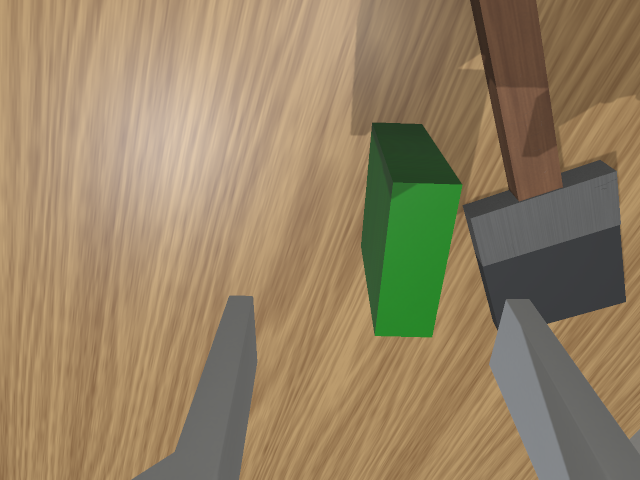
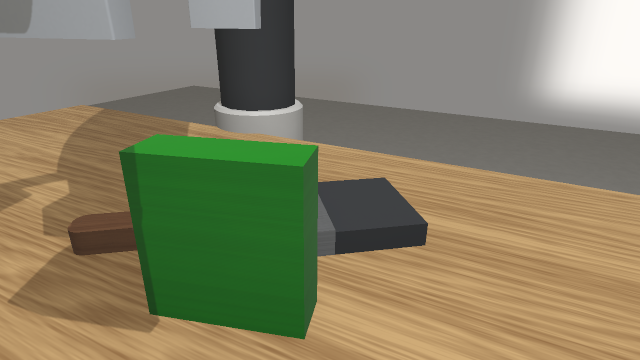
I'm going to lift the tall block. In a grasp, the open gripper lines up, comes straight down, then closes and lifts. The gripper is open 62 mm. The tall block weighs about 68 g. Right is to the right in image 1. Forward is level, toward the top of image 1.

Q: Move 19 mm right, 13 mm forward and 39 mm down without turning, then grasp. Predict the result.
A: It's held firmly, and lifts cleanly.

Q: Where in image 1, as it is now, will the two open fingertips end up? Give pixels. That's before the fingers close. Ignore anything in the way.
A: (328, 216) and (525, 218)

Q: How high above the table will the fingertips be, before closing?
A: 59 mm

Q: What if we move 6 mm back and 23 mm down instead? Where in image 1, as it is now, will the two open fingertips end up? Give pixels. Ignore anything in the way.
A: (265, 297) and (469, 299)

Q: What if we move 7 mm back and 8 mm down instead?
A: (260, 330) and (482, 332)

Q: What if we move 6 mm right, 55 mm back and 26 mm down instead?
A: (289, 400) and (460, 402)

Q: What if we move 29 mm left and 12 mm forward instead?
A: (134, 292) and (388, 295)

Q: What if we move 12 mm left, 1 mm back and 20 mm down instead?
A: (222, 287) and (433, 289)

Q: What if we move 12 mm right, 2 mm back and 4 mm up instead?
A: (300, 346) and (547, 349)
